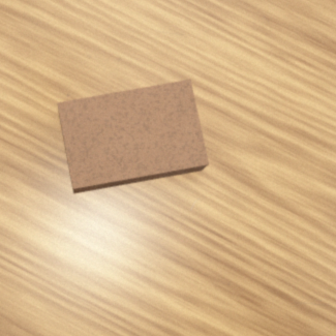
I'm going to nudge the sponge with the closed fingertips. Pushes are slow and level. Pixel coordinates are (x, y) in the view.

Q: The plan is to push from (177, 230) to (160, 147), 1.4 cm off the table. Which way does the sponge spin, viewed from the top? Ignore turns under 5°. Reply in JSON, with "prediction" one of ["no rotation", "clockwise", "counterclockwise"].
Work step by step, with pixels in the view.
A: In the view, it goes mostly up.
The center of mass is at (131, 137).
The push's line passes right of the center of mass.
Pushing up, right of the center of mass, turns it counterclockwise.
Answer: {"prediction": "counterclockwise"}
